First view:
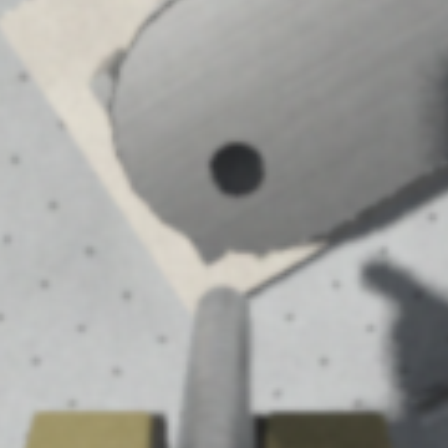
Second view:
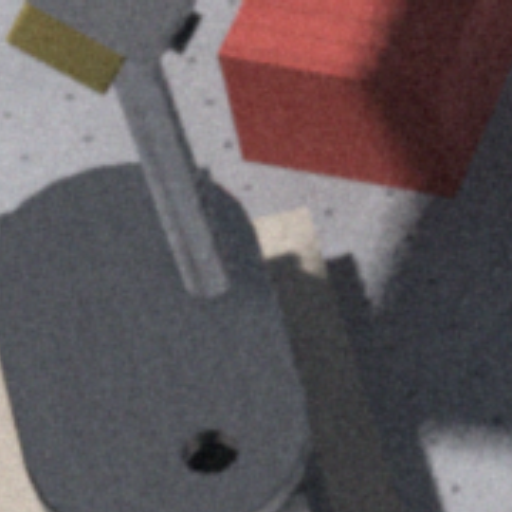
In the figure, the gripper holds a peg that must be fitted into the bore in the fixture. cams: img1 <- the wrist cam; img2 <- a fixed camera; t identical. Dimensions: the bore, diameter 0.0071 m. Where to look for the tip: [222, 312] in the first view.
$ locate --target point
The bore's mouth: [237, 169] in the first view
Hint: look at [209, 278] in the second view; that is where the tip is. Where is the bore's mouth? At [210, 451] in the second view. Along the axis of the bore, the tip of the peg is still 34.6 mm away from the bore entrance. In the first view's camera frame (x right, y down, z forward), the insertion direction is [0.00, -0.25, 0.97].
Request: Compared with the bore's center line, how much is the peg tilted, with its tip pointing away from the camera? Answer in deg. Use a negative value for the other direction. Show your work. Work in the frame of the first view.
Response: Tip at [222, 312]
30 mm back along its center line: [215, 411]
If it were straight, that would be at [212, 439]
The difference has a component of 27.0 px towards the camera
At about 11.4 px/mm, that's 27.0 / 11.4 = 2.4 mm
Its back end leans asin(2.4 / 30) = 5° that way, so its tip points away from the camera
Final answer: 5
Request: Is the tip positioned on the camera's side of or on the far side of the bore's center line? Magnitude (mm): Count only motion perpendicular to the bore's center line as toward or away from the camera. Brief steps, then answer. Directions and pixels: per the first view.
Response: The first view: tip at [222, 312], bore at [237, 169]
The second view: tip at [209, 278], bore at [210, 451]
Let g be the gap along the axis, d the offset away from the first view's camera, and s the offset to the right in the first view
s ≈ -0.4 mm
In the first view it looks 14.7 mm out along the axis: 0.24 g + 0.97 d = 14.7
In the second view it looks 19.3 mm out along the axis: 0.65 g - 0.44 d + 0.62 s = 19.3
Solving: g = 34.5 mm, d = 6.6 mm
Final answer: Far side, 6.6 mm
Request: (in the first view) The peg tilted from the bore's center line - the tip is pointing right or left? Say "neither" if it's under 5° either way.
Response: neither
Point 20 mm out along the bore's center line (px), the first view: [234, 212]
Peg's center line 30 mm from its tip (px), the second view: [143, 90]
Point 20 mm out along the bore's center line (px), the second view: [181, 346]
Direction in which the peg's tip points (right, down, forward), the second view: [0.07, 0.58, 0.81]
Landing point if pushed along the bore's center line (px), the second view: [257, 466]
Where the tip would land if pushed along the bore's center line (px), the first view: [230, 219]
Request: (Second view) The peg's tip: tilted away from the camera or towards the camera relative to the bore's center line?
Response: Towards
